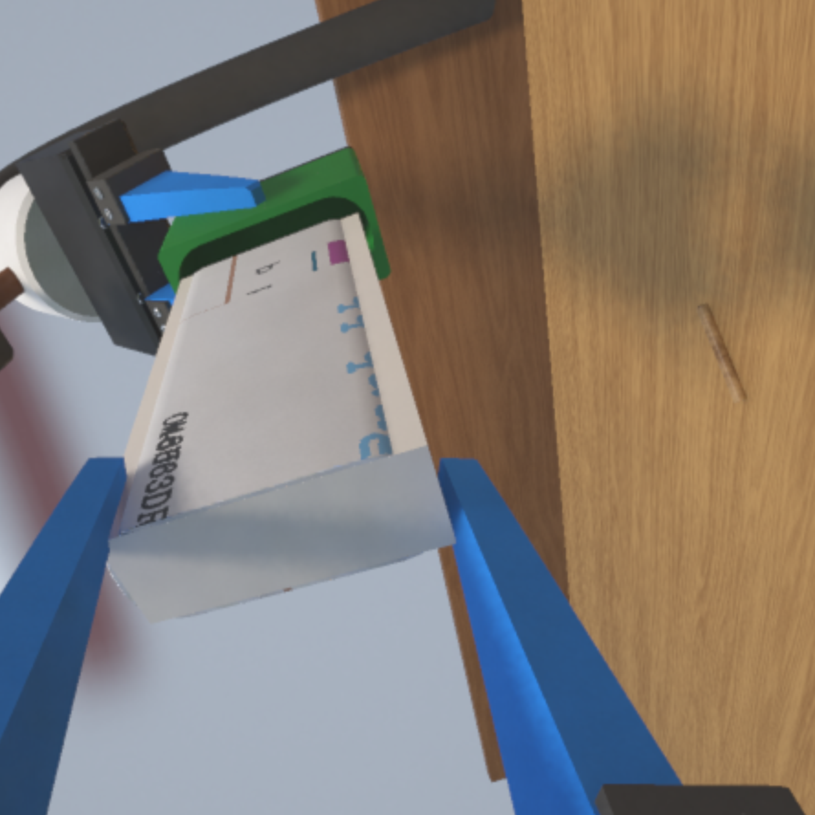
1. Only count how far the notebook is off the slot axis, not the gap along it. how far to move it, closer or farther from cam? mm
closer, 2.0 mm
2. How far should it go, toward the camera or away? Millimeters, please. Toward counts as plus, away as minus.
+2.0 mm
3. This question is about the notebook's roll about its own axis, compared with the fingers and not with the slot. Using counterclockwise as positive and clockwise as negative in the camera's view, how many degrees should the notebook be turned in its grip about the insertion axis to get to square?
-21°
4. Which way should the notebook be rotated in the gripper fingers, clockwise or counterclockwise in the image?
Clockwise
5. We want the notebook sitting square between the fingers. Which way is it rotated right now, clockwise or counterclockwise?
Right now it's rotated counterclockwise, by 21°.
